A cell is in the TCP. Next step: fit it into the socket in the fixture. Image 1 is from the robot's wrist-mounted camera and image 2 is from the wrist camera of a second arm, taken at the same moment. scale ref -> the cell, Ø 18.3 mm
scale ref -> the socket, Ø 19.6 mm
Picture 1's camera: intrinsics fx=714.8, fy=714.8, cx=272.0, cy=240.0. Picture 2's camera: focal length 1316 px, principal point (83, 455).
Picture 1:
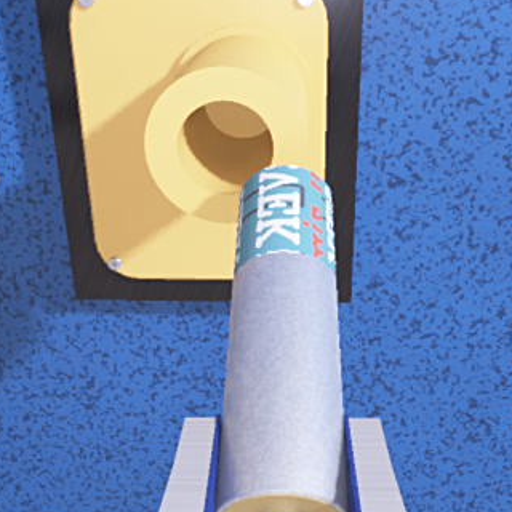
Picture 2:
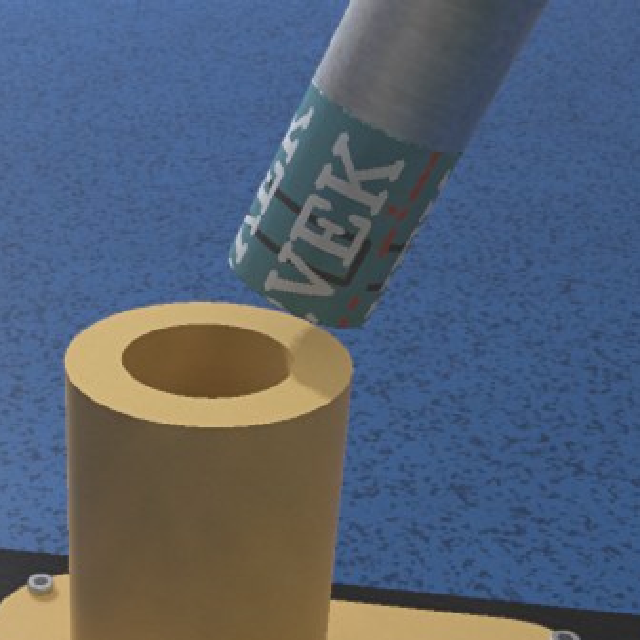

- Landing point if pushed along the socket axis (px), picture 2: (294, 321)
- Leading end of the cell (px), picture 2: (297, 287)

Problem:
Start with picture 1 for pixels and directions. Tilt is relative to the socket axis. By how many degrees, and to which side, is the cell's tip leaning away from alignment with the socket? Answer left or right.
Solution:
5 degrees, left
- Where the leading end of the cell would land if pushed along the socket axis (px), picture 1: (285, 191)
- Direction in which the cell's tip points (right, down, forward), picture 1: [0.02, -0.72, 0.70]
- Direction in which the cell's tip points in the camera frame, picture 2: [-0.36, 0.78, 0.52]
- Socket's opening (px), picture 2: (207, 358)
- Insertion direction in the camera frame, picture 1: [0.04, -0.40, 0.91]
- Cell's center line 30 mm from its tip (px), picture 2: (421, 51)
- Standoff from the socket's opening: 0.0044 m

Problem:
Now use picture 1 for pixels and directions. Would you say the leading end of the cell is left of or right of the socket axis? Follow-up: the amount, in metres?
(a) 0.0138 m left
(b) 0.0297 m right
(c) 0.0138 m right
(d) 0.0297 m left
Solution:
c

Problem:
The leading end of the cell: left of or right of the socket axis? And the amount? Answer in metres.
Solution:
Right, 0.0138 m
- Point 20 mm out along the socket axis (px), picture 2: (213, 189)
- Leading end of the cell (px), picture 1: (285, 199)

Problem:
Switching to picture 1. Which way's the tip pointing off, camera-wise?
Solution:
Toward the camera.

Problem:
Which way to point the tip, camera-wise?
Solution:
Away from the camera.
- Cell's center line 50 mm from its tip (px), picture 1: (282, 423)
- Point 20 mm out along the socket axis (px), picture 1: (213, 181)
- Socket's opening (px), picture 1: (225, 148)

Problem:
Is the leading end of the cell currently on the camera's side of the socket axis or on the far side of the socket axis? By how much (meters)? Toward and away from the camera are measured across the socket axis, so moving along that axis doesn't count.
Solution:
Far side, 0.0064 m

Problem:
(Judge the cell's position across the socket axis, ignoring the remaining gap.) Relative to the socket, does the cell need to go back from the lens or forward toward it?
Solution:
Forward toward the lens, 6.4 mm.
